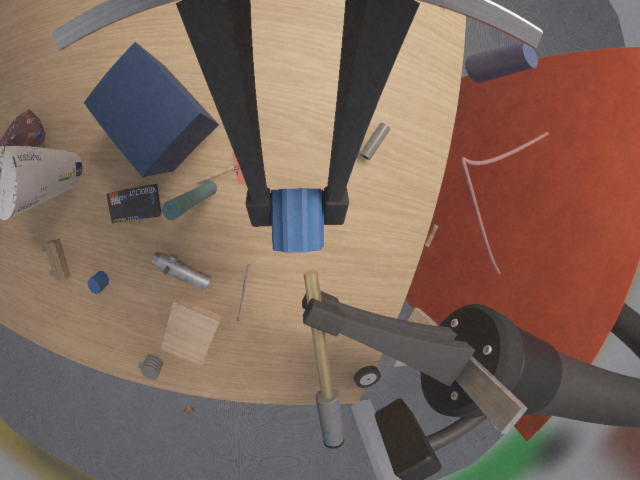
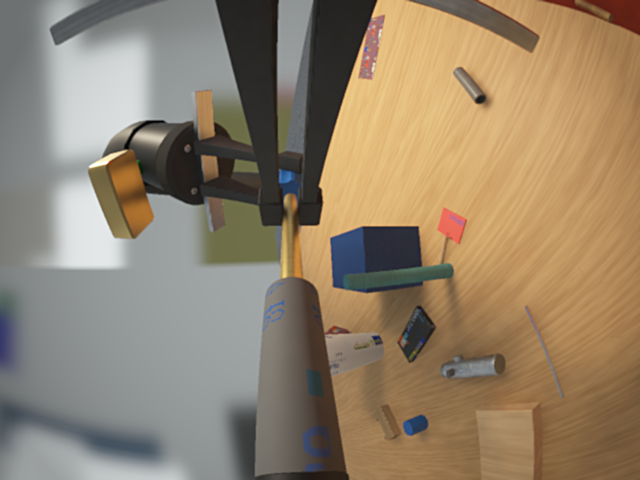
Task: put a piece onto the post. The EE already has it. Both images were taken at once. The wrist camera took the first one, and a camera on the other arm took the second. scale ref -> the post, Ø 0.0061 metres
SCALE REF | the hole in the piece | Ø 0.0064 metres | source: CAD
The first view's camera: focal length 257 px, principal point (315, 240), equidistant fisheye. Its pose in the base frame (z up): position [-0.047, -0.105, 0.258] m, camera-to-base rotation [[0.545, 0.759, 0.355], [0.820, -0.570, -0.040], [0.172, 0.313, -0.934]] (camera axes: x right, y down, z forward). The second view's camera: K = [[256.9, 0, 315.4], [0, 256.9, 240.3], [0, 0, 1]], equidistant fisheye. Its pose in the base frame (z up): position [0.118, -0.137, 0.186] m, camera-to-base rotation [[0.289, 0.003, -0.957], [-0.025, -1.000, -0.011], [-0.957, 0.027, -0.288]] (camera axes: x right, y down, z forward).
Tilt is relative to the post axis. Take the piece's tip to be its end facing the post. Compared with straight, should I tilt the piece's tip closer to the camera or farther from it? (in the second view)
Closer to the camera.
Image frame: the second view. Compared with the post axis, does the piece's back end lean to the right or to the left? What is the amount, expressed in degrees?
1 degree right
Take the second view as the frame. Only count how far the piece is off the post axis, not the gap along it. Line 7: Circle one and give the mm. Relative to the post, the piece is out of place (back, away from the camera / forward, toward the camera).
Back, away from the camera, 3.8 mm
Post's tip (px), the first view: (310, 272)
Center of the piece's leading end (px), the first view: (297, 248)
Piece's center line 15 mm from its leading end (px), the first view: (297, 211)
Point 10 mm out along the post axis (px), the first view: (307, 249)
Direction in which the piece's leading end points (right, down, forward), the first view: [0.01, 0.99, 0.14]
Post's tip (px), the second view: (290, 199)
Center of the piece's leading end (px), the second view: (290, 199)
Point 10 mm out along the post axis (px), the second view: (290, 193)
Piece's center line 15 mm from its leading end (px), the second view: (291, 188)
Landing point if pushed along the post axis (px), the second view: (290, 207)
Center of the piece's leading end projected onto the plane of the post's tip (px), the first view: (301, 273)
